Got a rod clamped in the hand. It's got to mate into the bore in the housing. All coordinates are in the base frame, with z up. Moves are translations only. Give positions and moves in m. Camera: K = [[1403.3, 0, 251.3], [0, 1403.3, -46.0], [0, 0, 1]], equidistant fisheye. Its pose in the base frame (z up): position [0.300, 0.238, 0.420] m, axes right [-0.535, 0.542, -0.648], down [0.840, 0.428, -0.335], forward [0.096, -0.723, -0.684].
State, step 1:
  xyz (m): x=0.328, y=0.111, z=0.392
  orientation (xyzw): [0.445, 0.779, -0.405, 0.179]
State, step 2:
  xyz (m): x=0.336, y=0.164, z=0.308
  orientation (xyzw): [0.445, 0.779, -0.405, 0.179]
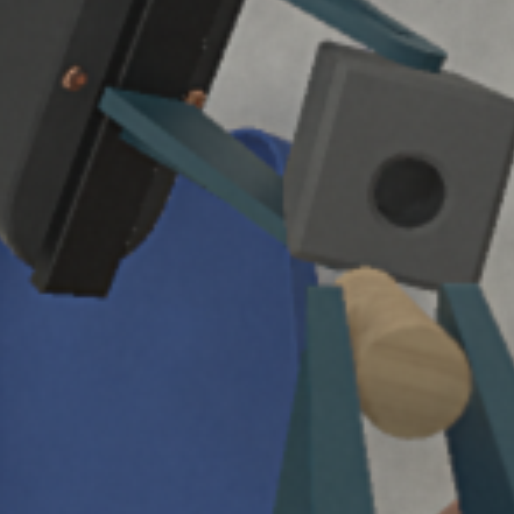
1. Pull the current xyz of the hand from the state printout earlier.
x=0.336, y=0.164, z=0.308

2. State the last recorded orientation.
[0.445, 0.779, -0.405, 0.179]

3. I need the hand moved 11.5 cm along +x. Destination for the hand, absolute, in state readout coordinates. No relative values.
x=0.451, y=0.164, z=0.308

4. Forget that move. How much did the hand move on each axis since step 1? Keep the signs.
x=0.008, y=0.053, z=-0.084
